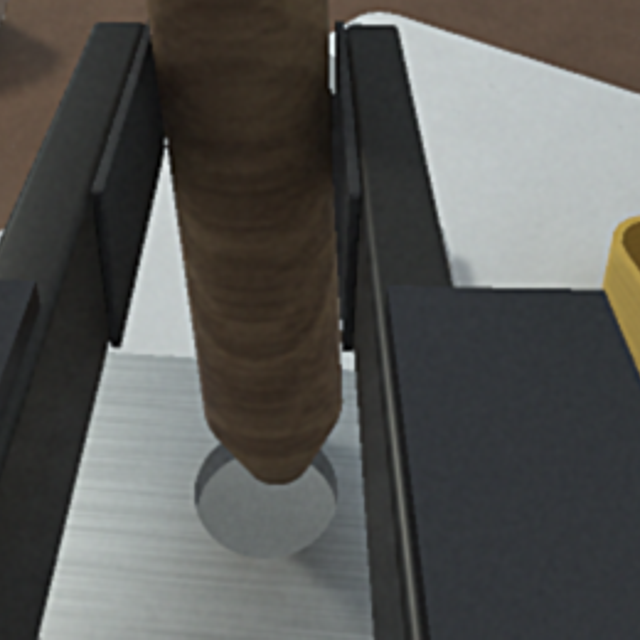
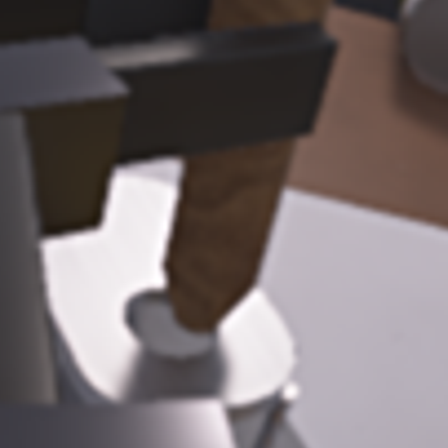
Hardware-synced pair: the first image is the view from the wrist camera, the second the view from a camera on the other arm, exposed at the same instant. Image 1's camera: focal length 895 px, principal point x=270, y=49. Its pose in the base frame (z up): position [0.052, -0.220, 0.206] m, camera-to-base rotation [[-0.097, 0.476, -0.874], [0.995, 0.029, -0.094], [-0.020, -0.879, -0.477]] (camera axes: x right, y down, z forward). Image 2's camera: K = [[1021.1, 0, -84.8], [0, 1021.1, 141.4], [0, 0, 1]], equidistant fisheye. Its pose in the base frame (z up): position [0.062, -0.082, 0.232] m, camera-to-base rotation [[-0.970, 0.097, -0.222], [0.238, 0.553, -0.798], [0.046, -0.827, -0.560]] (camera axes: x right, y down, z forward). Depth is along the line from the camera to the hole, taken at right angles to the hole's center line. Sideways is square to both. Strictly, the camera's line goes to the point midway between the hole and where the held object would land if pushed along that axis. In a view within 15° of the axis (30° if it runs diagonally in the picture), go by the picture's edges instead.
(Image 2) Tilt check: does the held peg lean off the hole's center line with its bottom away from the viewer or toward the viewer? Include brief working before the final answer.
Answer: If it were straight, the held peg would be seen about 49° from end-on
It's seen about 51° from end-on
Its upper end leans 51 - 49 = 2° away from the viewer, so its bottom points toward the viewer
Answer: Toward
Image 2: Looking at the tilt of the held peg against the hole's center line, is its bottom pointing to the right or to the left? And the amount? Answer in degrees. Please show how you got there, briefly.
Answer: Bottom at x=197, y=318
50 mm back along its center line: x=241, y=140
If it were straight, that would be at x=245, y=146
The difference has a component of 5.3 px to the left
At about 4.63 px/mm, that's 5.3 / 4.63 = 1.1 mm
Its upper end leans asin(1.1 / 50) = 1° that way, so its bottom points to the right
Answer: Right, 1°
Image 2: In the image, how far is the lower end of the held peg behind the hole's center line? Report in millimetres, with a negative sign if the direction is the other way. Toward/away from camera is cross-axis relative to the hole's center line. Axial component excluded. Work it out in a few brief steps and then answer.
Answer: Image 2: bottom at x=197, y=318, hole at x=171, y=319
Image 1: bottom at x=277, y=455, hole at x=266, y=488
Let g be the gap along the axis, d the offset away from image 2's camera, and s the offset to the right in image 2
s ≈ 6.0 mm
In image 2 it looks 1.9 mm out along the axis: 0.75 g + 0.66 d - 0.01 s = 1.9
In image 1 it looks 2.3 mm across the axis (right is positive): -0.72 d + 0.7 s = 2.3
Solving: g = 0.3 mm, d = 2.6 mm
Answer: +2.6
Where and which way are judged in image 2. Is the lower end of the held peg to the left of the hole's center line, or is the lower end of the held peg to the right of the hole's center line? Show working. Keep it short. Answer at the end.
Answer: Bottom at x=197, y=318, hole at x=171, y=319
Gap along the axis ≈ 0.4 mm
Pushed straight in, it lands at x=196, y=319
Its miss has a component of 24.5 px to the right
Scale that way ≈ 4.11 px/mm
Offset = 24.5 / 4.11 = 6.0 mm
Answer: Right
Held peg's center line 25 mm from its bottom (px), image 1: x=269, y=353
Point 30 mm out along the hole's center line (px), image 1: x=261, y=363
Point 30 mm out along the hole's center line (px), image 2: x=197, y=221
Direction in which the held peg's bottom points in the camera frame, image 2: [-0.04, 0.85, 0.52]
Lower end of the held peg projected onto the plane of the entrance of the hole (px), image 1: x=278, y=456
